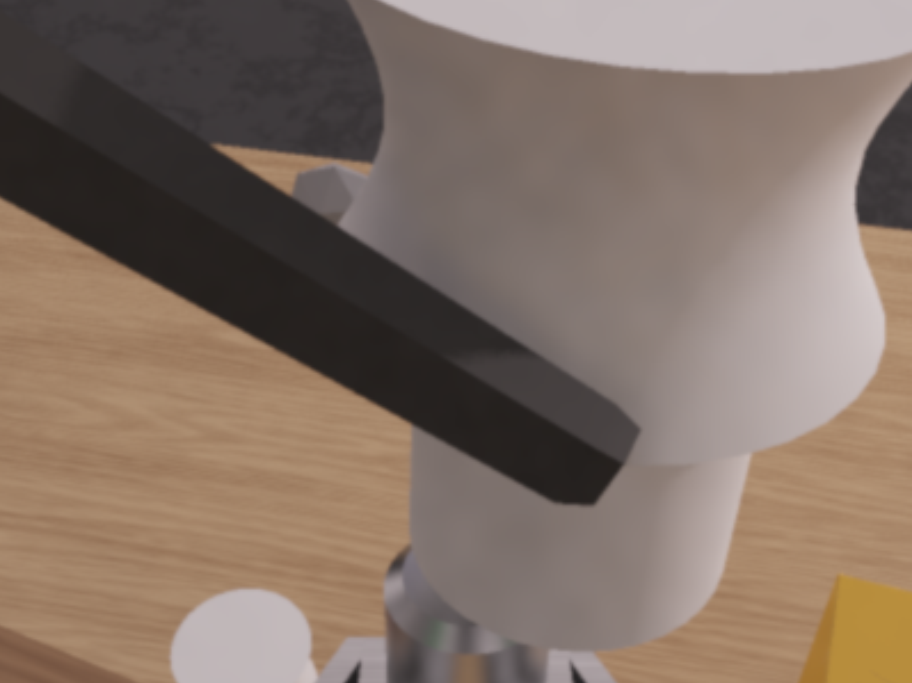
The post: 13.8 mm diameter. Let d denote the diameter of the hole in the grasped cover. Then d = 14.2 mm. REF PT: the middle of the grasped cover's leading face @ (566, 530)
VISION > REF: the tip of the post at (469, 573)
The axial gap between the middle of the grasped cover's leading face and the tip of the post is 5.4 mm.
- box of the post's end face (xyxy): [402, 526, 536, 625]
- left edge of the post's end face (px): (402, 569)
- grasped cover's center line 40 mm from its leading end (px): (631, 41)
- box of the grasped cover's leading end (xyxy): [409, 428, 724, 654]
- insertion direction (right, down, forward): [-0.03, 0.80, 0.60]
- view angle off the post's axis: 43°
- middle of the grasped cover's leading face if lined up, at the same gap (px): (470, 525)
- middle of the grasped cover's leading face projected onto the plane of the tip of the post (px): (562, 579)
